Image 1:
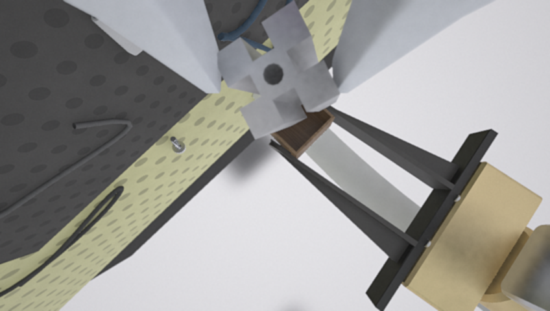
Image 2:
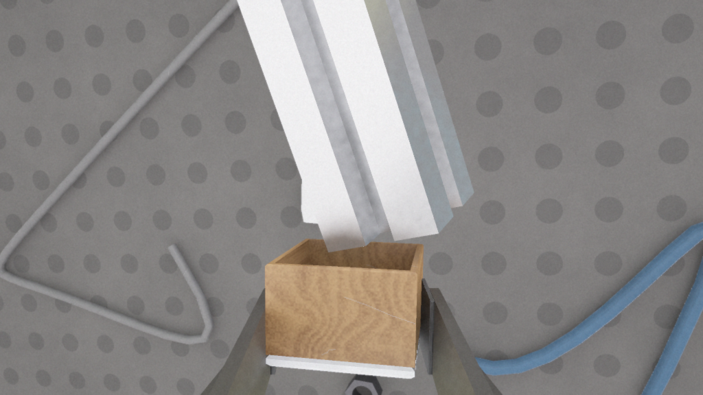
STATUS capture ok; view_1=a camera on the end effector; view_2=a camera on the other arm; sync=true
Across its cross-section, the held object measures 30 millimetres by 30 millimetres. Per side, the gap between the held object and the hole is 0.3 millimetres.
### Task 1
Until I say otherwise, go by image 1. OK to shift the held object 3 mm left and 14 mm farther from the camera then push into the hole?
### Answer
Not yet. That move goes the wrong way. Tilt the held object's rear end 7° right and 19° farther from the camera, pivoting on its tip. Roll it 19° counterclockwise, as seen from its rear end. Shift the held object 3 mm left and 14 mm closer to the camera. Then slide it straight in.
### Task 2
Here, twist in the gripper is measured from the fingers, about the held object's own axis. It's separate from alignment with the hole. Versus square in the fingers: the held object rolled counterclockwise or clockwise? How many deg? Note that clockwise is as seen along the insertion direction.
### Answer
Counterclockwise, 28°
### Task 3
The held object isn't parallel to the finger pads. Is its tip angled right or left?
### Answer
Right
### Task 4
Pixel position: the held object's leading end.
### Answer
(301, 92)
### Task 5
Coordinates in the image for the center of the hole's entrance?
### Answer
(296, 117)
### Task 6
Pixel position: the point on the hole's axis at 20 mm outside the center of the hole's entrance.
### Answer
(295, 106)
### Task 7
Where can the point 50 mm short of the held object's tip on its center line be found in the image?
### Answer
(287, 83)
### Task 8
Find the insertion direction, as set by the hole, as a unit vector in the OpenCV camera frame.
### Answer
[0.09, 0.15, 0.98]
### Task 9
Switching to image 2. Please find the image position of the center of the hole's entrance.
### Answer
(352, 252)
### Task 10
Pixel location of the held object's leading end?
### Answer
(403, 221)
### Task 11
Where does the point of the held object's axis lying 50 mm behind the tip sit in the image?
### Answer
(340, 31)
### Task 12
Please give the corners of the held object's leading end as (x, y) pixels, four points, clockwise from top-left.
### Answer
(328, 252), (378, 212), (474, 192), (438, 233)
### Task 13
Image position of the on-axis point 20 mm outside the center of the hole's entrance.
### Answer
(353, 173)
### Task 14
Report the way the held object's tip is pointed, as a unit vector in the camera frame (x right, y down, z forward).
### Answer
[0.32, 0.93, 0.16]
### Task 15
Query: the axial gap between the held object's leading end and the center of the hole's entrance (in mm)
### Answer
7 mm
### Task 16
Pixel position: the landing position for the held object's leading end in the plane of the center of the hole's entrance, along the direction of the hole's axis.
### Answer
(403, 249)
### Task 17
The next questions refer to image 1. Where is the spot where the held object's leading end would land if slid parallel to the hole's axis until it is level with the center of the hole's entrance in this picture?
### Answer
(301, 96)
